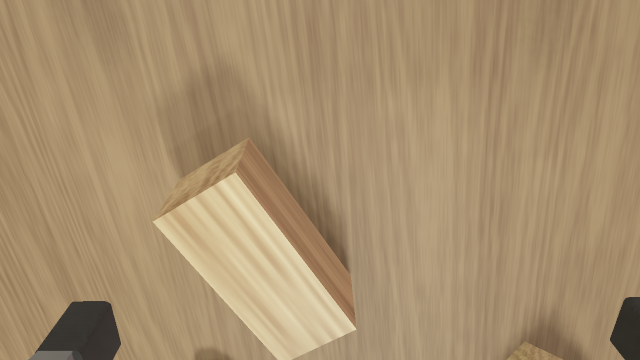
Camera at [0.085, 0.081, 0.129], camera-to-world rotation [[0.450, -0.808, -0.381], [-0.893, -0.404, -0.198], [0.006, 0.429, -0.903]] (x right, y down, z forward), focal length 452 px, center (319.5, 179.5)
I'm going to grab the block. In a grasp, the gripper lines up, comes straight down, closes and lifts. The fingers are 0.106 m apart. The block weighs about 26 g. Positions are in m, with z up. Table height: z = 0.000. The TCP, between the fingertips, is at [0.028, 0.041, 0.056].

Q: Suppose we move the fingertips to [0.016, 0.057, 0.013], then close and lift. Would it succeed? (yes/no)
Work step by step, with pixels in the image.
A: Open fingertips: [110, 232] and [461, 229]
Their height above the table: 0.013 m
Way in: clear.
The fingers overlap it by 0.013 m from their tips.
Width at the pads: 0.032 m
Once gripped, the pads press on it about 10° from head-on.
Weight: about 26 g
Center of mass: [265, 252], 0.008 m horizontally from the middle of where it's gripped
The pads can hold that.
Answer: yes

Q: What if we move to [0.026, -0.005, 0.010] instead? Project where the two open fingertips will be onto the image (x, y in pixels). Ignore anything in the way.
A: [308, 276] and [633, 273]
